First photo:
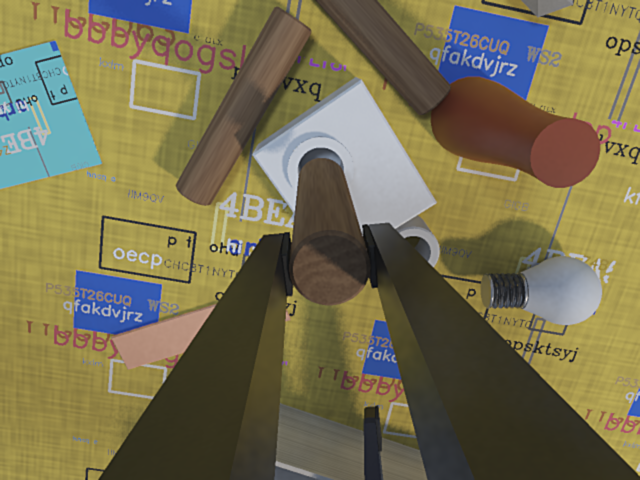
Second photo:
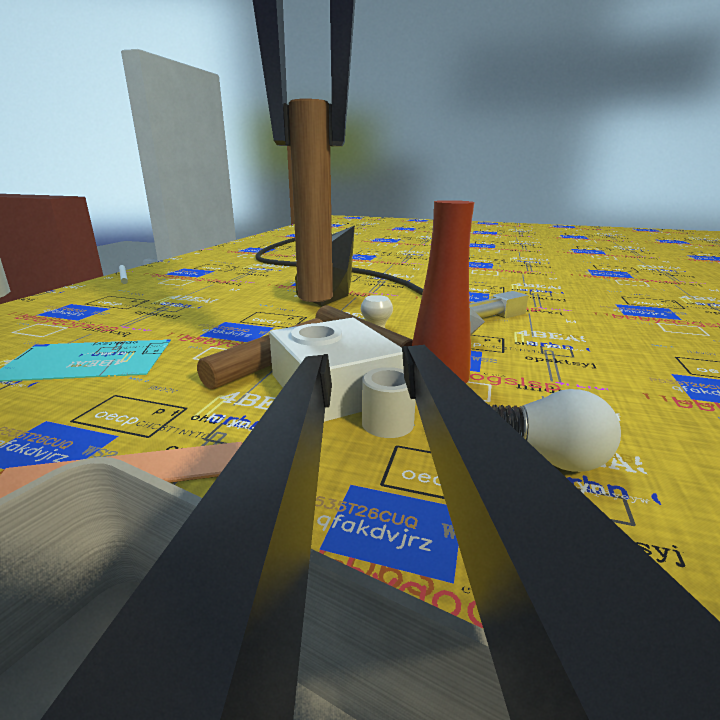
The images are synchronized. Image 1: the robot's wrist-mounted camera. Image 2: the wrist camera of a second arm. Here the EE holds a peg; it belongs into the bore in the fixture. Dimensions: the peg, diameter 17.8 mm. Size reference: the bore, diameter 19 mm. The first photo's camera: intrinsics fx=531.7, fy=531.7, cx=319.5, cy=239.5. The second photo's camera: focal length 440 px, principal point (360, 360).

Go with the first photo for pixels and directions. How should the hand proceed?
It's lined up and straight, so slide it straight in.
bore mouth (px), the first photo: (320, 170)
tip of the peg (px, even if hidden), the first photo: (321, 181)
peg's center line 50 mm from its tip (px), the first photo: (325, 219)
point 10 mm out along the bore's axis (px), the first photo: (321, 175)
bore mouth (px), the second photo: (316, 331)
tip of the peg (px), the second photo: (315, 297)
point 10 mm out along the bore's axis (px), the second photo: (316, 313)
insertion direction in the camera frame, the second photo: [-0.01, 0.91, 0.41]
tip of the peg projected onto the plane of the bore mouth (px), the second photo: (316, 331)
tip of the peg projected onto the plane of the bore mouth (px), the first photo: (320, 170)

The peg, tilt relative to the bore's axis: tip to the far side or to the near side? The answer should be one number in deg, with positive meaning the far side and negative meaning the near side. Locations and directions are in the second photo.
0
